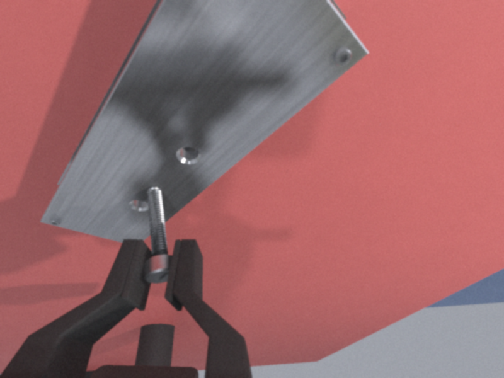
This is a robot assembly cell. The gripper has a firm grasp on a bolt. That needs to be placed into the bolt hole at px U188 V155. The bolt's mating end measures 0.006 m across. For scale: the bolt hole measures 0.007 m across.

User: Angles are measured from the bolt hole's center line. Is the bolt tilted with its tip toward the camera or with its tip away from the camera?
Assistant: It's tilted 5° with its tip away from the camera.
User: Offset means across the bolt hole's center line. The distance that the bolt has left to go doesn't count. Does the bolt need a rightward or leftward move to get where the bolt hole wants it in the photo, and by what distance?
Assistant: Rightward, 11.2 mm
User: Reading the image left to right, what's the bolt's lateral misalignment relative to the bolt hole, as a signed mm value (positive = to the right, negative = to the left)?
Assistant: -11.2 mm
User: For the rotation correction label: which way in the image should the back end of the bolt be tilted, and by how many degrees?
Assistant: Left, 12°
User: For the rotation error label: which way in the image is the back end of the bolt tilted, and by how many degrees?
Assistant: Right, 12°
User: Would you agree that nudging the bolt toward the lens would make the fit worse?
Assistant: No
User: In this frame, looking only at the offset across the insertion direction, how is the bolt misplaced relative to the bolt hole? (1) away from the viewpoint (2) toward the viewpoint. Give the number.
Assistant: 1
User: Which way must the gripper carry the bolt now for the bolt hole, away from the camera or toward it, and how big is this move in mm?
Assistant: Toward the camera, 25.2 mm.
